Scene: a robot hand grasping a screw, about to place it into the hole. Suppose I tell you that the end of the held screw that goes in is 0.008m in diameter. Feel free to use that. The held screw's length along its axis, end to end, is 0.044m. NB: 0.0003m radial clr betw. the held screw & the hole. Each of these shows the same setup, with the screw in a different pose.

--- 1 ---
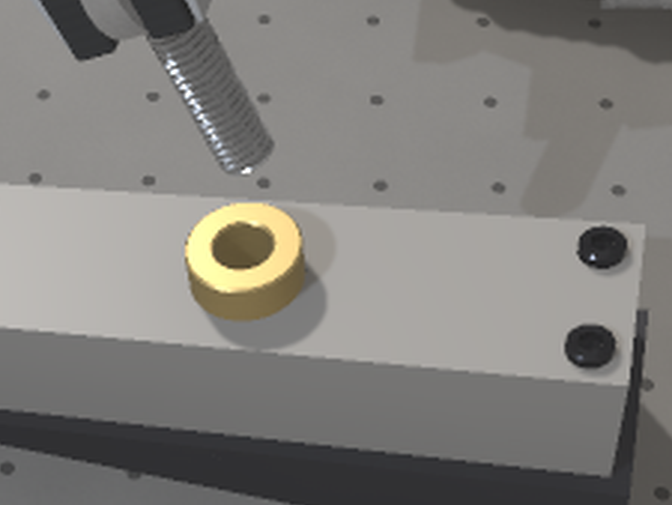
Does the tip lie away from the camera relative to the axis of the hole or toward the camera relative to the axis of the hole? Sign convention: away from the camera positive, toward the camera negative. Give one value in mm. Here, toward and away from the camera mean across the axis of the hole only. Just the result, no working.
-0.7
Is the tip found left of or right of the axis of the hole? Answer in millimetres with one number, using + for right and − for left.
2.3
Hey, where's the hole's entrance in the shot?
(242, 245)

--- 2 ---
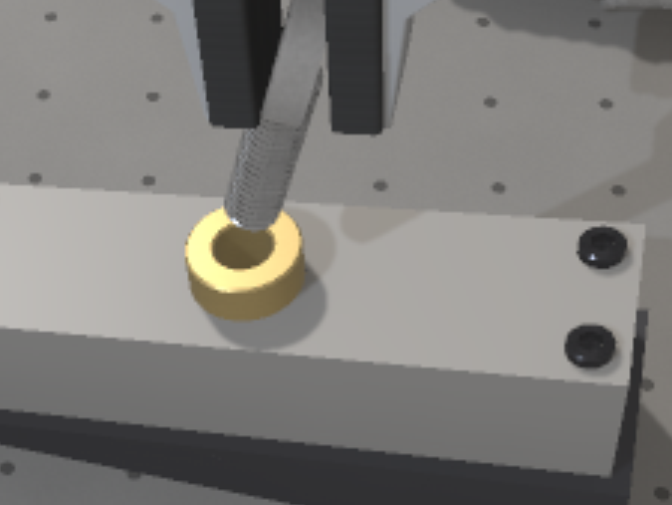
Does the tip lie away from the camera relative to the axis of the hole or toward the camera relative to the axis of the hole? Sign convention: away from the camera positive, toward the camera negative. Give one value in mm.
-5.5
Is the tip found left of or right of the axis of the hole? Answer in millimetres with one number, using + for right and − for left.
1.8
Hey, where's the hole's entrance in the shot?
(242, 245)

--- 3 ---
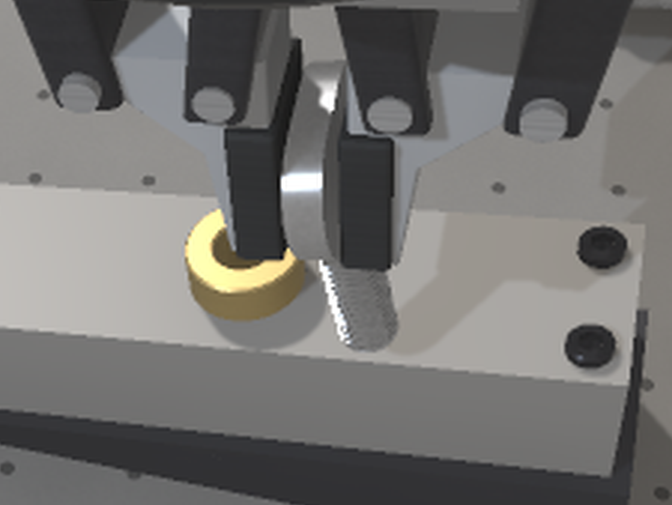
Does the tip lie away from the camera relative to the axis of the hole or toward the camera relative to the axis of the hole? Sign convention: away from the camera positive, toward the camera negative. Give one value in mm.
-18.5
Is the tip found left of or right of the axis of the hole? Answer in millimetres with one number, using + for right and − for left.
16.5
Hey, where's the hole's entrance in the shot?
(242, 245)

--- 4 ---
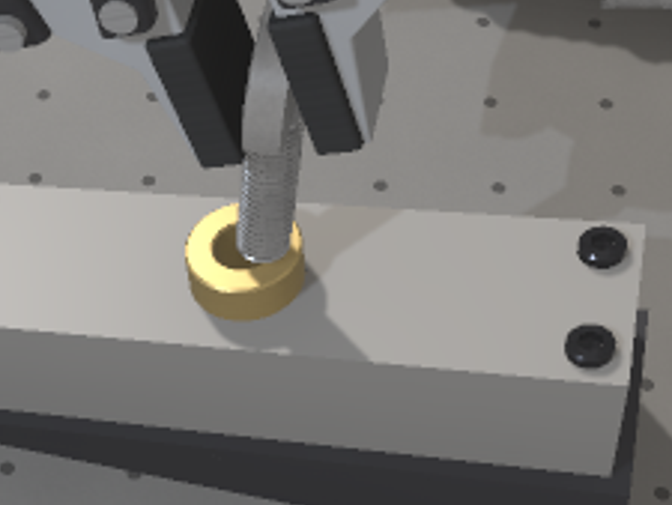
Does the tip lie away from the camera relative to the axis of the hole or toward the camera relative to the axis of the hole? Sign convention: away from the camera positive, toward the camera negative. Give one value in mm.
-1.8
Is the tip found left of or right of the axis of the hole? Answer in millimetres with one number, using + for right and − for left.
2.9
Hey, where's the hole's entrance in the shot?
(242, 245)

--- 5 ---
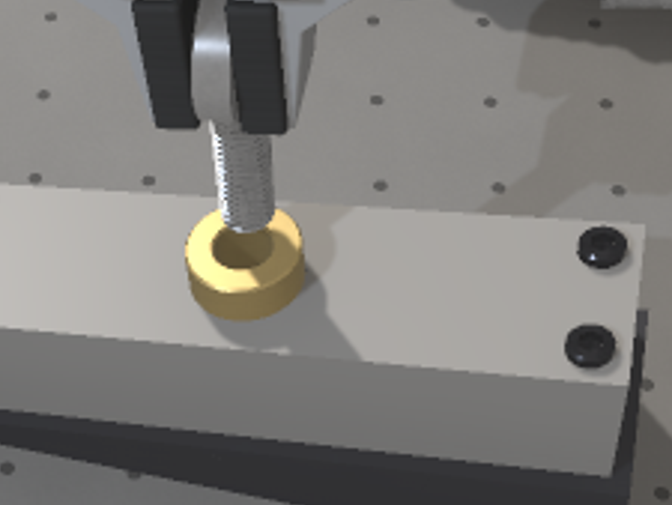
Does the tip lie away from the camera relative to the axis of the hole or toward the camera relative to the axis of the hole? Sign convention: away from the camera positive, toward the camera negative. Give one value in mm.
2.5
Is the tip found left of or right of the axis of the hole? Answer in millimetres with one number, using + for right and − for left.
1.3
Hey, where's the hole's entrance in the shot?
(242, 245)

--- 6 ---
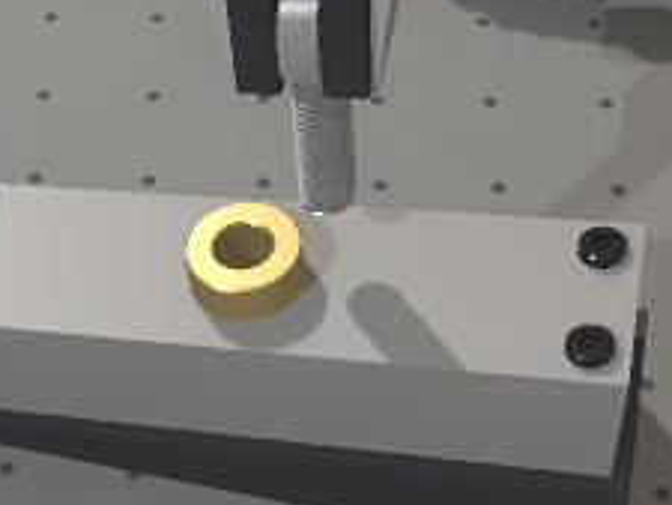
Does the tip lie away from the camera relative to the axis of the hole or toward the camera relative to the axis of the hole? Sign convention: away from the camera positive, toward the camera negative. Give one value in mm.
2.6
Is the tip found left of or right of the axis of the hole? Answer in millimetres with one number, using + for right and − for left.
12.6
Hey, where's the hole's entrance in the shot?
(242, 245)

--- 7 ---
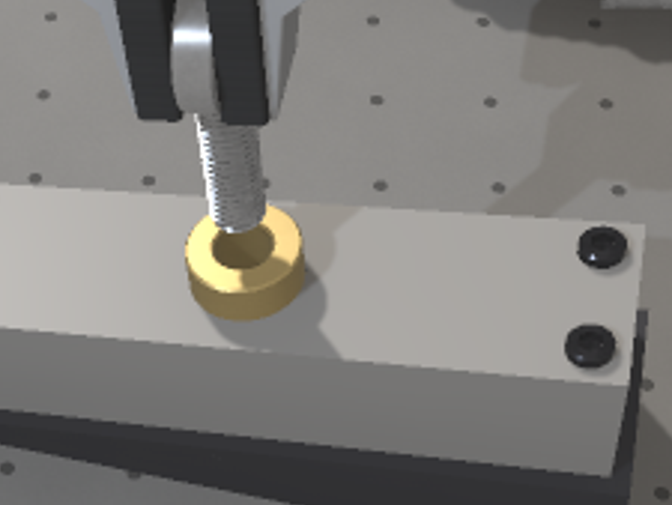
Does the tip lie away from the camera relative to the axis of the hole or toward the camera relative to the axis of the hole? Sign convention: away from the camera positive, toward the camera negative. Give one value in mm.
0.0
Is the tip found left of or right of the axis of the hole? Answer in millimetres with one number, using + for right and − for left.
0.0
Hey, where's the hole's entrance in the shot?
(242, 245)

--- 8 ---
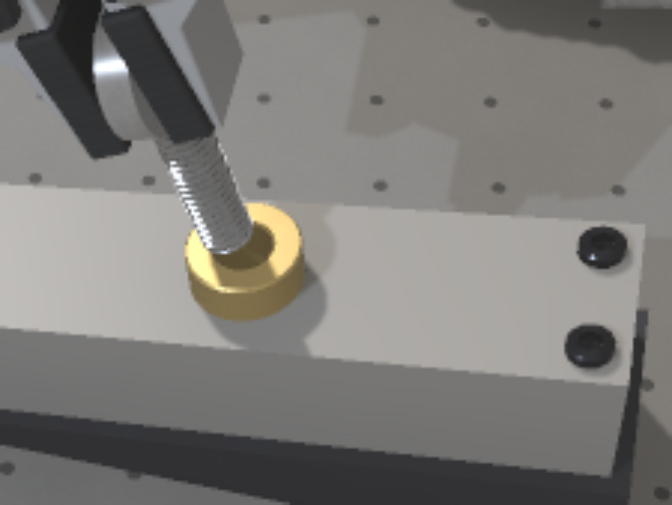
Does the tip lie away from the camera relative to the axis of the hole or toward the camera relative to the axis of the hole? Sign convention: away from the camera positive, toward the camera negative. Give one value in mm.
0.3
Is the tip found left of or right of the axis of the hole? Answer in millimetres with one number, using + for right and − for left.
-1.9
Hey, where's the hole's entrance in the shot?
(242, 245)
